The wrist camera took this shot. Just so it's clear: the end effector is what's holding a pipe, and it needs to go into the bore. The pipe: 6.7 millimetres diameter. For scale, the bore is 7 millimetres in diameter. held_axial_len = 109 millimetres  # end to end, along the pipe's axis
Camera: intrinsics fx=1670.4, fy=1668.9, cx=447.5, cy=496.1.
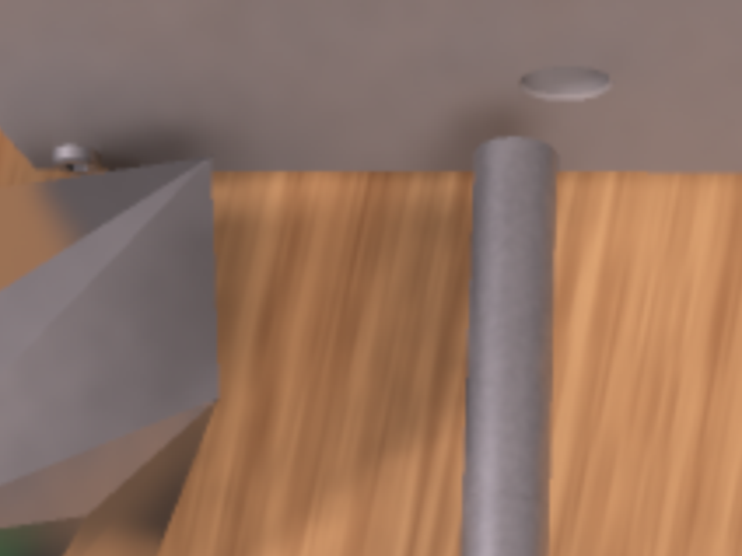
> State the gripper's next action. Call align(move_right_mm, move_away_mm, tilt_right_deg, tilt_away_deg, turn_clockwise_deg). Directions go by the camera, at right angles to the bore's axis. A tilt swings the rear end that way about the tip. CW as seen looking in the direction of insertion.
align(4.0, 0.0, 1, 8, 0)
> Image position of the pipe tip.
(516, 155)
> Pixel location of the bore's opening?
(565, 83)
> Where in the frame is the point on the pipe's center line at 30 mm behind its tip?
(505, 518)
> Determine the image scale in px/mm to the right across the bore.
12.4
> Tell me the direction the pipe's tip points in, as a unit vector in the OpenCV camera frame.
[0.04, -0.97, 0.24]
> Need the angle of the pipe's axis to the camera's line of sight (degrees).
64 deg
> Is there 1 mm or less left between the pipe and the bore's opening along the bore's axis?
No
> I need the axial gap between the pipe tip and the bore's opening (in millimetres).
6 mm
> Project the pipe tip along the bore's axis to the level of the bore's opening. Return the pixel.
(516, 84)
